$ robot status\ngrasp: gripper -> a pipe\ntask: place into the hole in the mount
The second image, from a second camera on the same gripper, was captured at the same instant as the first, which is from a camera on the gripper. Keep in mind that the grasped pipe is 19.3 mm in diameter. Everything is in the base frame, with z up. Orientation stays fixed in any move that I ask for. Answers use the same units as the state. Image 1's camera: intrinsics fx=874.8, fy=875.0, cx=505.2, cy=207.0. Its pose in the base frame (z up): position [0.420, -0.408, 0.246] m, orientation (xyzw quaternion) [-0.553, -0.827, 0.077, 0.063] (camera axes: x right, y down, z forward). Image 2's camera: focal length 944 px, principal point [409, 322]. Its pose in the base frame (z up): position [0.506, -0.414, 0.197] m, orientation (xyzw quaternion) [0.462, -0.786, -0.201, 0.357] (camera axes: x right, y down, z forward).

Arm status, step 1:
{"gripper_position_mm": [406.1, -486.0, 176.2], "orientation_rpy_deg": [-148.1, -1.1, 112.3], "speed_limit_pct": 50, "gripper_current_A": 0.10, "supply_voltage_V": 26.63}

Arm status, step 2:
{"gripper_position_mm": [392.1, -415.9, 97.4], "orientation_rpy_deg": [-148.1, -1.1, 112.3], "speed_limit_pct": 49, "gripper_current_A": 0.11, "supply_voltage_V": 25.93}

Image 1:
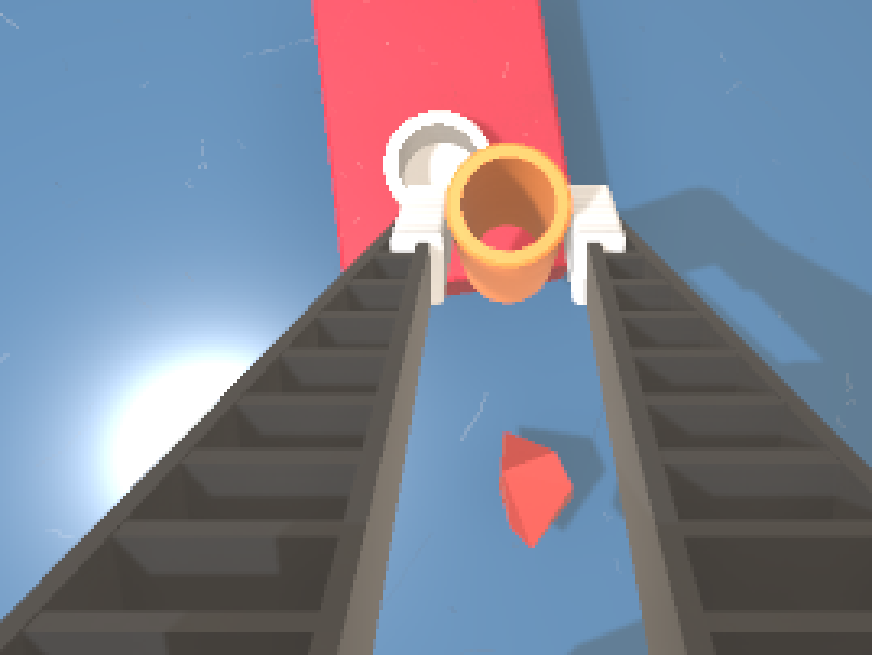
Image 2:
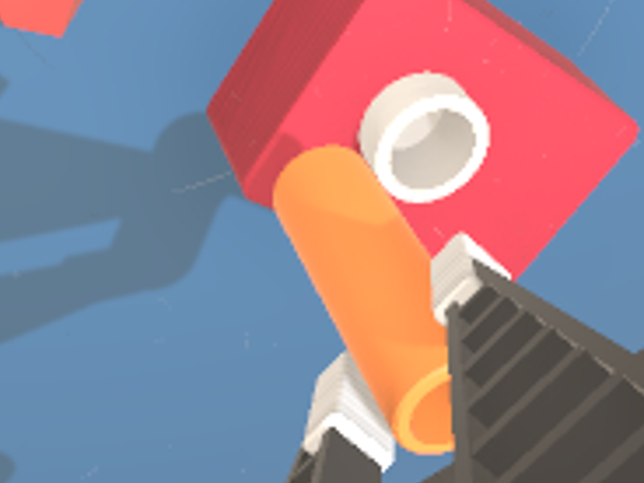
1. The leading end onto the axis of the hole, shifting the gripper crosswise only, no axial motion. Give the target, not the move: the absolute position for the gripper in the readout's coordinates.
[375.3, -440.4, 97.4]
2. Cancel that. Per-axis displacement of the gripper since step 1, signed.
[-14.0, 70.1, -78.8]
